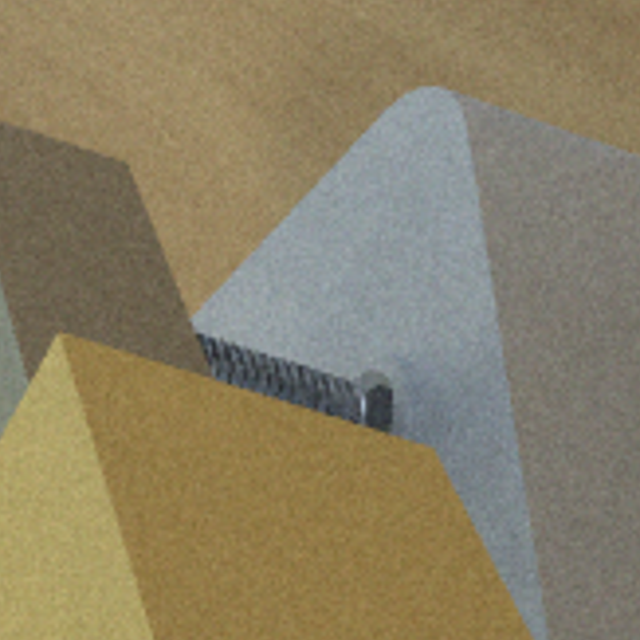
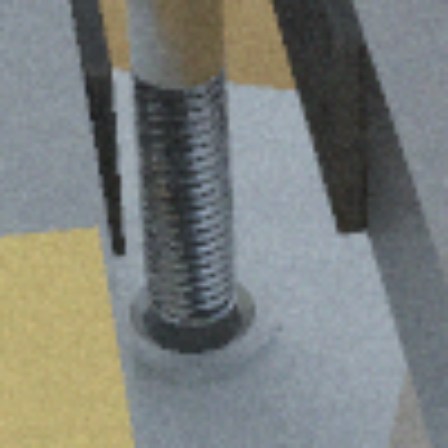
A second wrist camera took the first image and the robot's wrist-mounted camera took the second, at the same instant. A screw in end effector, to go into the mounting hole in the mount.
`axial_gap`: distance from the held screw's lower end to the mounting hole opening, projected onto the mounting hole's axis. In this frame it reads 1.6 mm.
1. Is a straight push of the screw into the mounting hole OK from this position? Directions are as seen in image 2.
Yes. It's lined up and straight, so push it straight in.
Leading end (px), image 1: [345, 422]
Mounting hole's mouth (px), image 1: [359, 425]
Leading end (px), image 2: [191, 297]
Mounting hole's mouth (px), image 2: [191, 310]
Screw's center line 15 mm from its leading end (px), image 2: [183, 161]
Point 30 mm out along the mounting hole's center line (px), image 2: [176, 30]
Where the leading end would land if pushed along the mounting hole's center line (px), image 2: [192, 311]
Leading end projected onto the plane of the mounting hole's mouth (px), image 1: [360, 426]
